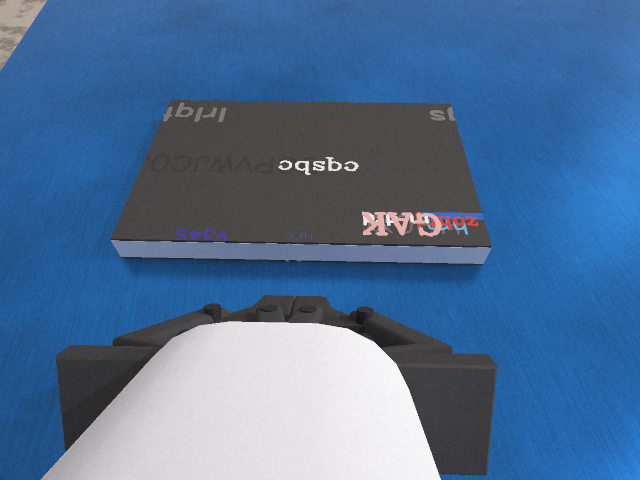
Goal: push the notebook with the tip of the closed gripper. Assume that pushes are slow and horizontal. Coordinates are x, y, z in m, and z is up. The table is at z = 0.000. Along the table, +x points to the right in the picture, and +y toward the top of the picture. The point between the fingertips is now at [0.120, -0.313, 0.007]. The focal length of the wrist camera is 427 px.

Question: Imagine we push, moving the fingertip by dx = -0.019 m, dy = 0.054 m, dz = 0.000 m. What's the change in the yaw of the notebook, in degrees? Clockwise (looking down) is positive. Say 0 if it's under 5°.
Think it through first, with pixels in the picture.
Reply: The push goes from [294, 322] to [251, 200].
In the picture, it goes mostly up.
The center of mass is at [305, 171].
The push's line passes left of the center of mass.
Pushing up, left of the center of mass, turns it clockwise.
Answer: 13
